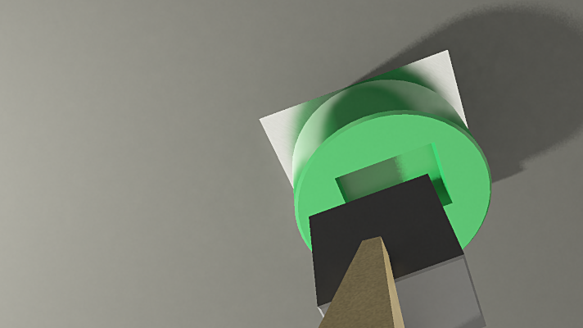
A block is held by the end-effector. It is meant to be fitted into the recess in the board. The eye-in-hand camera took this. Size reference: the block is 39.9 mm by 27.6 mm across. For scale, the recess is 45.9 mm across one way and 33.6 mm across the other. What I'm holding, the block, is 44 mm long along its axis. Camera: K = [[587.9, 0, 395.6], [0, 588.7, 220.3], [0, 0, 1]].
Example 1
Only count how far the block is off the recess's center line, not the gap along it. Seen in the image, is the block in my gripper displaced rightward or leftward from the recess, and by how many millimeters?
Leftward, 9.4 mm
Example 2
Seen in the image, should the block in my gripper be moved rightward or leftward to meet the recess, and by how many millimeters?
Rightward, 9.4 mm
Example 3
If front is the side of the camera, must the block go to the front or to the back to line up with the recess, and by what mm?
To the back, 29.8 mm.
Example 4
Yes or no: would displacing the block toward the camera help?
No
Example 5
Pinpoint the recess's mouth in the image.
[395, 191]
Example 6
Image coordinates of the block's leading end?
[381, 227]
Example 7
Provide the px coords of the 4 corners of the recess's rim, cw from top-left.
[334, 178], [434, 142], [452, 203], [359, 236]
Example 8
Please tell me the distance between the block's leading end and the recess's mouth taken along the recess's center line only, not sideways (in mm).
65.3
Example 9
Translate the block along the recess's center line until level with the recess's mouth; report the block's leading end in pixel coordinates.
[357, 140]
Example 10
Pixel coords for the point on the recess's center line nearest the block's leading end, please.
[427, 283]
